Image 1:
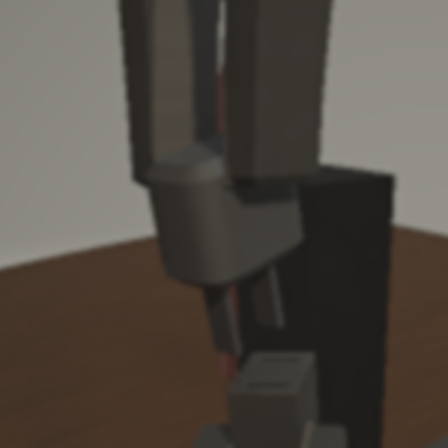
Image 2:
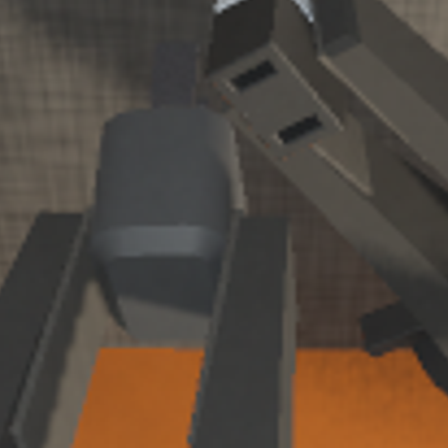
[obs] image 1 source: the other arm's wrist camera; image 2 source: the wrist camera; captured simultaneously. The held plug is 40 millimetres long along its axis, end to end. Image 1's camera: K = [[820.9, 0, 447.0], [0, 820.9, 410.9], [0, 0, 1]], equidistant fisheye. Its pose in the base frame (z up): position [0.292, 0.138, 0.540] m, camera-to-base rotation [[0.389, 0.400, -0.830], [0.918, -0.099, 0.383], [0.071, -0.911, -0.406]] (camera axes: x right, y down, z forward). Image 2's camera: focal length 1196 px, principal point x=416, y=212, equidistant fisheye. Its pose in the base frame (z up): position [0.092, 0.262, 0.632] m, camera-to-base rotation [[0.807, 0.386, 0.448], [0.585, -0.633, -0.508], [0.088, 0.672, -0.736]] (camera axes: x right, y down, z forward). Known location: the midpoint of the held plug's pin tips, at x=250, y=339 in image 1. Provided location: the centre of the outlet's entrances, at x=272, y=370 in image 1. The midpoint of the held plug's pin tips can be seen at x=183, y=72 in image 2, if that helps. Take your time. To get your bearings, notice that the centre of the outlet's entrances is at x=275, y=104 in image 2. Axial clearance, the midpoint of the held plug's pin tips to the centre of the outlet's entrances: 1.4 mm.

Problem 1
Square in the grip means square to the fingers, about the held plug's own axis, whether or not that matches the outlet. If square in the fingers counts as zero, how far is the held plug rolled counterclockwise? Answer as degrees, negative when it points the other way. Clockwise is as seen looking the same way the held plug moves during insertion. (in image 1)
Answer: -0.8
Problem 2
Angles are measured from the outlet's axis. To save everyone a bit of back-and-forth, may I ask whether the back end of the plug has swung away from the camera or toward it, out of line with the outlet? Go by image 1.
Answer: Toward
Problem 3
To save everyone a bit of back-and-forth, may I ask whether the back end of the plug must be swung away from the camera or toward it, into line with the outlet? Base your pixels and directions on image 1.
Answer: Away
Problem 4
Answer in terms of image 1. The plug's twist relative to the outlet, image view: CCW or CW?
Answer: CW
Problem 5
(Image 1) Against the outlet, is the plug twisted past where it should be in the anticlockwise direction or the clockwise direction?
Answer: clockwise
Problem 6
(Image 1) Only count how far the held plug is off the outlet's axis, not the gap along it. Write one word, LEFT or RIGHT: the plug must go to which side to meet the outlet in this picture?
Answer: RIGHT
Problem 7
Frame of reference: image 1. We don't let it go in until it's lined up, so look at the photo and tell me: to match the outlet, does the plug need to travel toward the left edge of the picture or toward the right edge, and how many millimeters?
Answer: Toward the right edge, 3.9 mm
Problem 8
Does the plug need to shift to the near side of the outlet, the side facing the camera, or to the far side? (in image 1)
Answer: near
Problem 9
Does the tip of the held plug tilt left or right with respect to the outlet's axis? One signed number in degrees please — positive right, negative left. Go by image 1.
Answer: 5.8
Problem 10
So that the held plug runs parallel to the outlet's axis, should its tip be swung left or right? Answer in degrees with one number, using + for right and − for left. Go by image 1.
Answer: -5.8
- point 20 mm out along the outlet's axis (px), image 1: x=266, y=265
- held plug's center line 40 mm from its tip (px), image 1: x=216, y=148
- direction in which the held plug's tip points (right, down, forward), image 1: [0.05, 0.83, 0.55]
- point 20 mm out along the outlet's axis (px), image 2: x=269, y=193
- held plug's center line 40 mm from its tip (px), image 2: x=167, y=298
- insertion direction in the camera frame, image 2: [-0.04, -0.70, 0.72]
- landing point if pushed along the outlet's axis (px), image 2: x=184, y=66
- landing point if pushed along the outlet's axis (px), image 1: x=250, y=345
